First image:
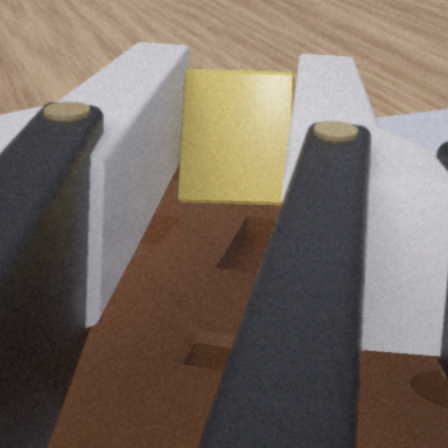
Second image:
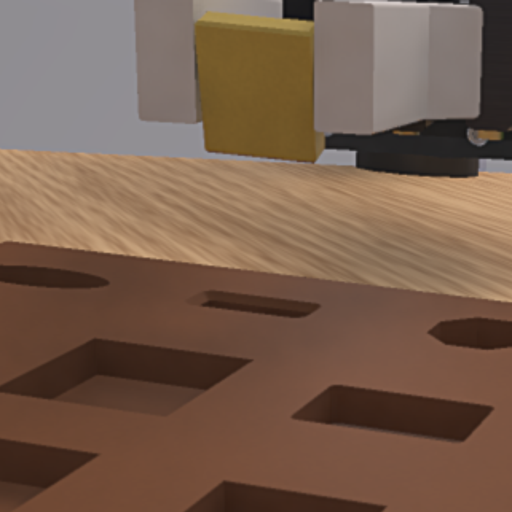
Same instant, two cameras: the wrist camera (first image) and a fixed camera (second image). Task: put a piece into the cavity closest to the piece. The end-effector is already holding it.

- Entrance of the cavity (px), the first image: [244, 355]
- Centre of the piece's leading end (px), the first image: [235, 201]
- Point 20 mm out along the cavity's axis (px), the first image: [251, 231]
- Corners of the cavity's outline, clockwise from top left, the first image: [195, 334], [305, 352], [298, 378], [181, 358]
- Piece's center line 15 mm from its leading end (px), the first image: [239, 104]
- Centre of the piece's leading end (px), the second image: [265, 152]
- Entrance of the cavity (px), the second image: [252, 303]
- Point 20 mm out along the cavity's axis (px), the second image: [249, 179]
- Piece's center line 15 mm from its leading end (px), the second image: [259, 57]
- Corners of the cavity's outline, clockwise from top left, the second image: [190, 302], [209, 292], [315, 305], [298, 316]
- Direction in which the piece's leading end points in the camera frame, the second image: [-0.06, 0.82, 0.57]
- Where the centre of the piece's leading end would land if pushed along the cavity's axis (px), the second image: [268, 306]
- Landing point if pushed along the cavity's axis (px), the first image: [227, 352]

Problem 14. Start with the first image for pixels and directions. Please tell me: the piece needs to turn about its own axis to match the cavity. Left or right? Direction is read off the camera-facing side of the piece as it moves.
Left

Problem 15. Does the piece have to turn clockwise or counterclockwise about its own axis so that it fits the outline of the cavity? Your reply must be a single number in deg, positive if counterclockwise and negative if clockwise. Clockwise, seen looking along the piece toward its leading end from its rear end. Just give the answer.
-8

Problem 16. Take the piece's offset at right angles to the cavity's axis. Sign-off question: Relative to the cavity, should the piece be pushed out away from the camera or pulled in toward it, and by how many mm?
In toward the camera, 0.8 mm

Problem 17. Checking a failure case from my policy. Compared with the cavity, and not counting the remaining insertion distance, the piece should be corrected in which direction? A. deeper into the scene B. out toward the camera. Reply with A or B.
B

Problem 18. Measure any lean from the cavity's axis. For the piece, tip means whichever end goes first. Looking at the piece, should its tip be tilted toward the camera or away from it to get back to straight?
away

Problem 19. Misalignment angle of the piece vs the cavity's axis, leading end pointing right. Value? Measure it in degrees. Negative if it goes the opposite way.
1

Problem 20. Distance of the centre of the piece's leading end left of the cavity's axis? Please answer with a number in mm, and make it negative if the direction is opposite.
2.7

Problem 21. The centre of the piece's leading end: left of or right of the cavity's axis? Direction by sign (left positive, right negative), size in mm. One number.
2.7
